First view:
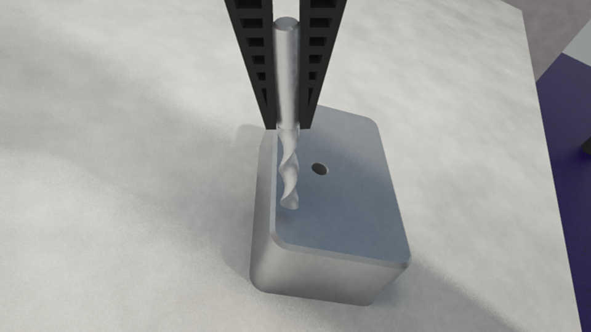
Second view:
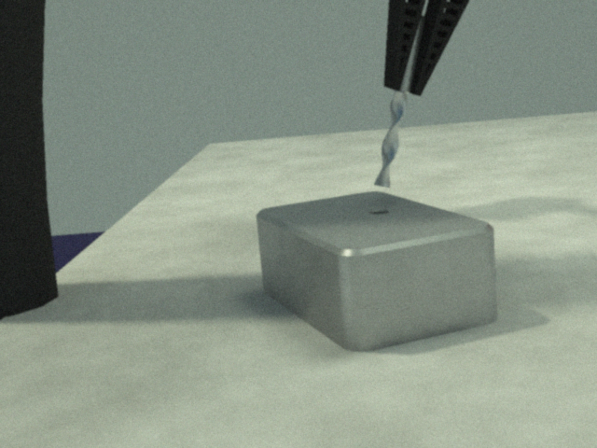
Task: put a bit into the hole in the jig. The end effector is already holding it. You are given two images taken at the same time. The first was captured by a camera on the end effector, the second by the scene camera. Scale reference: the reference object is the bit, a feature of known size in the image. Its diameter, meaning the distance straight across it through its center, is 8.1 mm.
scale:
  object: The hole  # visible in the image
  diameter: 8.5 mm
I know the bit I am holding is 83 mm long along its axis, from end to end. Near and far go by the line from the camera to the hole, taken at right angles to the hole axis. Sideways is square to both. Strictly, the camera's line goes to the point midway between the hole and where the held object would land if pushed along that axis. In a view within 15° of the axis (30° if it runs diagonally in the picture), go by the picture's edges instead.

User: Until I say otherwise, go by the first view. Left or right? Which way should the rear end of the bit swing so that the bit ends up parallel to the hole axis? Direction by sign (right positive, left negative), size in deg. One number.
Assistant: 16.3
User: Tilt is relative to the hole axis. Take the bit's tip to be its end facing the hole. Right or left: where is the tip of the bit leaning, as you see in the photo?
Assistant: right
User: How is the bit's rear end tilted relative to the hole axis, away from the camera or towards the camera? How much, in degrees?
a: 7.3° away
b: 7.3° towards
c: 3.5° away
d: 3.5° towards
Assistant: b
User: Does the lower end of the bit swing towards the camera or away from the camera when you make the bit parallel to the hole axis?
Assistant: Towards
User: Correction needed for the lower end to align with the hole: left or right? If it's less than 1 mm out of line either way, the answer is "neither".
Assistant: Right
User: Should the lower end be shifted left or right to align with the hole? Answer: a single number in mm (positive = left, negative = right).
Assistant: -5.0
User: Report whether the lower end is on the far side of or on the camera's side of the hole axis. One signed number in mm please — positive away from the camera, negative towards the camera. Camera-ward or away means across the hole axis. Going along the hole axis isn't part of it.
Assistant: -37.1
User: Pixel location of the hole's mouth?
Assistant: (319, 168)
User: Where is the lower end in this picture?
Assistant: (289, 205)
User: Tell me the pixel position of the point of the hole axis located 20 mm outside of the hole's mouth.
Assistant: (334, 140)
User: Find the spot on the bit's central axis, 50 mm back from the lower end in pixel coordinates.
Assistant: (287, 114)
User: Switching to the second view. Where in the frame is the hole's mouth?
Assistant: (379, 211)
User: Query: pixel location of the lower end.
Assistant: (381, 186)
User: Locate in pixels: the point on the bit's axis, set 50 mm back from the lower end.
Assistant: (403, 84)
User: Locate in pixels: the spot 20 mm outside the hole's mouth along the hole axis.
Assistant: (376, 167)
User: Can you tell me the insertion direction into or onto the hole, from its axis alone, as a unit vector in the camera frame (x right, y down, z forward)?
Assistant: [0.09, 0.97, 0.21]
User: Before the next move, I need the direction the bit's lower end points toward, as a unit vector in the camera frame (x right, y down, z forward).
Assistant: [-0.19, 0.98, 0.08]
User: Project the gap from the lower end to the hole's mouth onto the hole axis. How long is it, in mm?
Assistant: 4.8 mm
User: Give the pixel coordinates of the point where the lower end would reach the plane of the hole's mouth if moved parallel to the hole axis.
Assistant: (382, 196)
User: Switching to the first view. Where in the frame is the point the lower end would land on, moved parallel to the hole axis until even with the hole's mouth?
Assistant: (286, 212)
